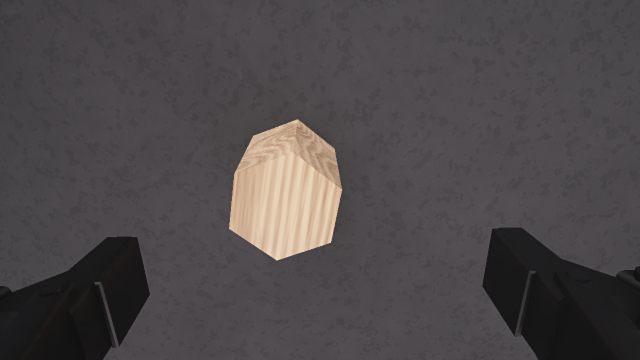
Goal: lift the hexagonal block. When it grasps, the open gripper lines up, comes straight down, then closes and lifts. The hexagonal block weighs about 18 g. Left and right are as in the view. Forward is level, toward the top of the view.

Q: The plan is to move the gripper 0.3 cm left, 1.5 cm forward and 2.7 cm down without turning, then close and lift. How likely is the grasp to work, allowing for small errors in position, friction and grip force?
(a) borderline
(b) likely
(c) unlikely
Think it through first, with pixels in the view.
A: Open fingertips: [158, 180] and [451, 174]
Their height above the table: 1.8 cm
Way in: clear.
The fingers overlap it by 2.0 cm from their tips.
Width at the pads: 3.2 cm
Once gripped, the pads press on it head-on.
Weight: about 18 g
Center of mass: [288, 183], 0.2 cm horizontally from the middle of where it's gripped
The pads can hold that.
Answer: b

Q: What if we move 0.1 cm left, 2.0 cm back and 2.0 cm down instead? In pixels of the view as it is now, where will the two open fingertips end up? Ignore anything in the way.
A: [175, 279] and [451, 272]

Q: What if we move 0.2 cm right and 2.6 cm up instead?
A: [109, 334] and [544, 322]

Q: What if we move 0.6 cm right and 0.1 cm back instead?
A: [166, 269] and [506, 260]
